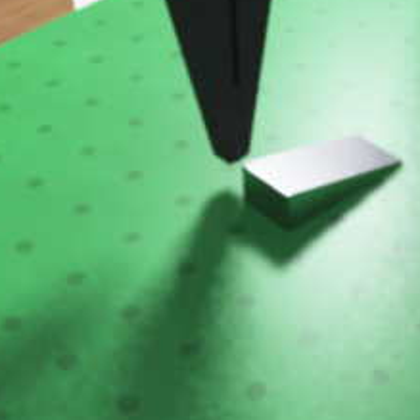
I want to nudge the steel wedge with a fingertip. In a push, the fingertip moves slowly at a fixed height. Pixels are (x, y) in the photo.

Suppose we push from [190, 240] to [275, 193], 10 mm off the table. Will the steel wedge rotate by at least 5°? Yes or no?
No
